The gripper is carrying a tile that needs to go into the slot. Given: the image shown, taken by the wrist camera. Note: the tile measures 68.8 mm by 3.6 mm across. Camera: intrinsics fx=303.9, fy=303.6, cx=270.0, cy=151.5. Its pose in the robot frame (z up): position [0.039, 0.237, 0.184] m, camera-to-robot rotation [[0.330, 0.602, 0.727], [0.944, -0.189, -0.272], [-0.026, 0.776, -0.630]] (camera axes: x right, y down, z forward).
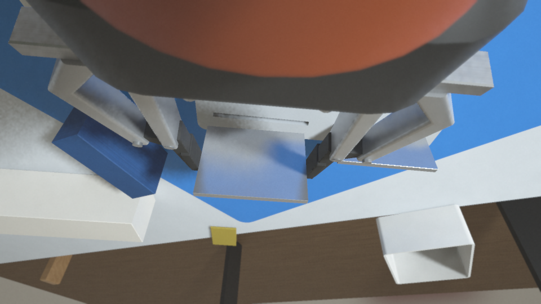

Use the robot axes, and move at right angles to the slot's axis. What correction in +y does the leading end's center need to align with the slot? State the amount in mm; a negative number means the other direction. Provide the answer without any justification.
+5
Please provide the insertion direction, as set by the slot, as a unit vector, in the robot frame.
[0.00, 0.00, -1.00]
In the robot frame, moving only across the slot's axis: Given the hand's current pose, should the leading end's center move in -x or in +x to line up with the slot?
-x
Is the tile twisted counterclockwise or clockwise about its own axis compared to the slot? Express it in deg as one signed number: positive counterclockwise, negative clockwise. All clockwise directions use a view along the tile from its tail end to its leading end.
+1
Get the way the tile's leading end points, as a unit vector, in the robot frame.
[0.00, 0.00, -1.00]
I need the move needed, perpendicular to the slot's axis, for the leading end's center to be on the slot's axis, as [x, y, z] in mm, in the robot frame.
[-2.7, 4.5, 0.0]
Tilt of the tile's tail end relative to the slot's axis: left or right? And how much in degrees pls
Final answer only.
0 deg
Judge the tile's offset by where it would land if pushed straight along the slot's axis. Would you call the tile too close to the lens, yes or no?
No
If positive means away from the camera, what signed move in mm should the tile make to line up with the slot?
-4 mm
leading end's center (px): [256, 131]
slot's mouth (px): [261, 119]
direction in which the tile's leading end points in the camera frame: [0.03, -0.78, 0.63]
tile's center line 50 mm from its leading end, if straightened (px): [251, 191]
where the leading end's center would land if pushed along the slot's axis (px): [256, 123]
